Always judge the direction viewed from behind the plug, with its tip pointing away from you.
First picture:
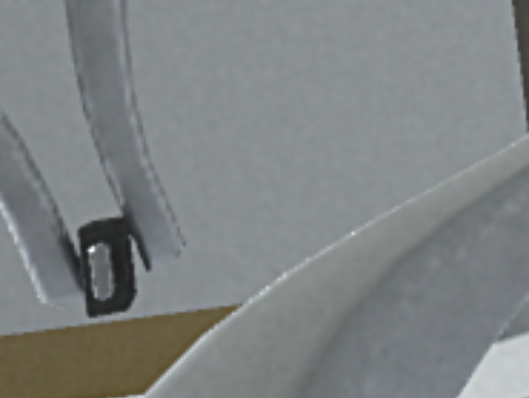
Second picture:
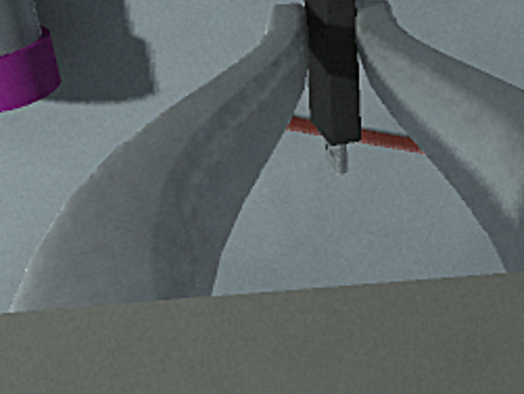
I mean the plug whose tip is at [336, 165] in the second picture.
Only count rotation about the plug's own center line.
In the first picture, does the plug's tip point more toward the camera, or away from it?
Toward

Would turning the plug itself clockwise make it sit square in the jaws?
Yes
